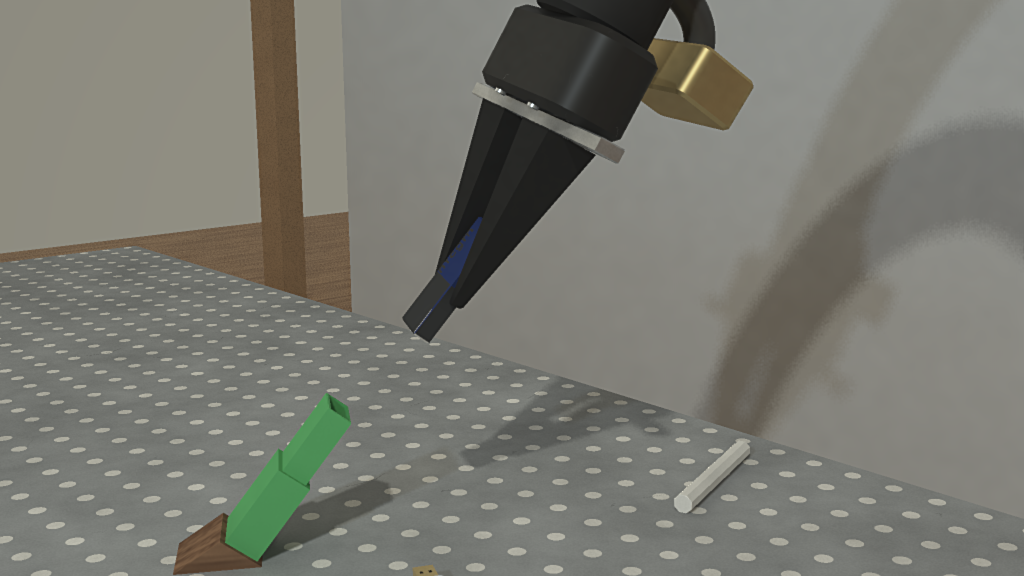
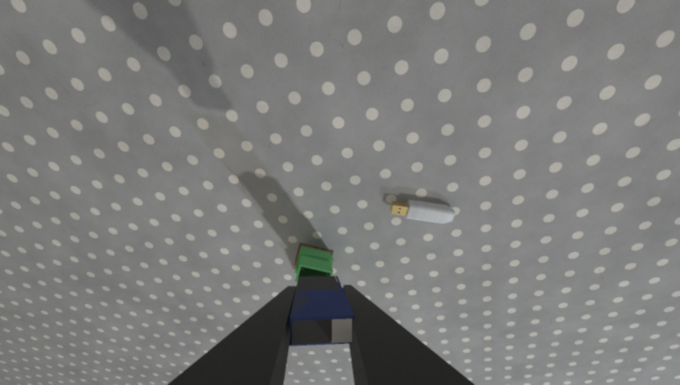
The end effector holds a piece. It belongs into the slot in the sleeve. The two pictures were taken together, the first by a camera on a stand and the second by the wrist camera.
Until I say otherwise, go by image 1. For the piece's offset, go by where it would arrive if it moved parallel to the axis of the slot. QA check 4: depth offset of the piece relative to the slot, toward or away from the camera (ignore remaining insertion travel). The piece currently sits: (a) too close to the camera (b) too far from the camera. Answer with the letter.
b
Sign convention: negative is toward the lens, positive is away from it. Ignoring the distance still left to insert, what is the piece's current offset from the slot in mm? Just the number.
1.6
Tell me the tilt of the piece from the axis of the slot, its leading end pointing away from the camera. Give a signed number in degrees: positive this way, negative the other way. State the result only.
0
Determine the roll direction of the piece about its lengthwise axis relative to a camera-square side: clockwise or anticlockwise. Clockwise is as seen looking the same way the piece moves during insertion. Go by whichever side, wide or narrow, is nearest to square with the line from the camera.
anticlockwise
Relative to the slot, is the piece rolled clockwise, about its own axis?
no
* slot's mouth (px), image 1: (338, 407)
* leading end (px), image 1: (414, 331)
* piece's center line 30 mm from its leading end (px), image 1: (458, 274)
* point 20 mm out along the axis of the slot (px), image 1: (367, 369)
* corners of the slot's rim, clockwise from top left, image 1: (329, 394), (346, 406), (348, 420), (331, 408)
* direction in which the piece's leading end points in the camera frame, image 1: [-0.61, 0.79, 0.05]
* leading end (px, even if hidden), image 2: (317, 284)
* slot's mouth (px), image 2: (314, 276)
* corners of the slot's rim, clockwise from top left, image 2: (300, 266), (330, 273), (327, 286), (297, 280)
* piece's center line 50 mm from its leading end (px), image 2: (321, 325)
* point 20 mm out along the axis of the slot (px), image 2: (314, 285)
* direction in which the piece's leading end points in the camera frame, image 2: [-0.10, 0.08, 0.99]
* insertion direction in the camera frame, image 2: [-0.10, 0.06, 0.99]
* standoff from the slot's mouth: 44.2 mm
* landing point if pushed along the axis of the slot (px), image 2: (316, 265)
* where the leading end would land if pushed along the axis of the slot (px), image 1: (352, 416)
